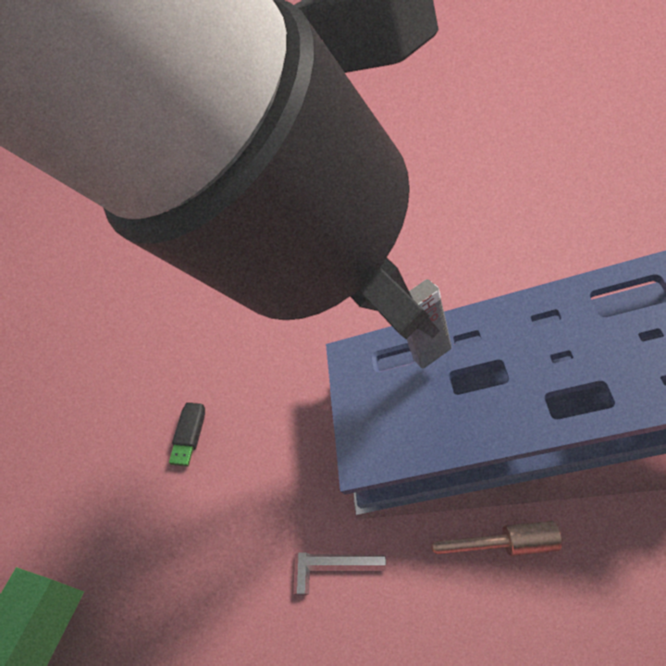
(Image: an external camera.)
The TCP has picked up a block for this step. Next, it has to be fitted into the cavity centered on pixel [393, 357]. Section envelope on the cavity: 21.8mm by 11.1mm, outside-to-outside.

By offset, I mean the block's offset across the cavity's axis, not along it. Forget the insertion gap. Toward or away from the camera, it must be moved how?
Away from the camera
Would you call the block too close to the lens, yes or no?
Yes
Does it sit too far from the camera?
No.
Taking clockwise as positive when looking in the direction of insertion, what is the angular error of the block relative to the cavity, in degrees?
-27°
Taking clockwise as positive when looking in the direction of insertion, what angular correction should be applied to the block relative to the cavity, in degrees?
27°
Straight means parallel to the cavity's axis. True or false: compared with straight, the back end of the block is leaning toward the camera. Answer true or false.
false
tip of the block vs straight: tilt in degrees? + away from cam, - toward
-2°
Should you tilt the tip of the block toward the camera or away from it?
away
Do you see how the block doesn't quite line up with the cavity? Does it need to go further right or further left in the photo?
It needs to go further left.
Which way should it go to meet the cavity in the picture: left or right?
Left
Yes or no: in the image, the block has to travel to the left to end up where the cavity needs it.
Yes
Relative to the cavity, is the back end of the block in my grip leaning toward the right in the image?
Yes
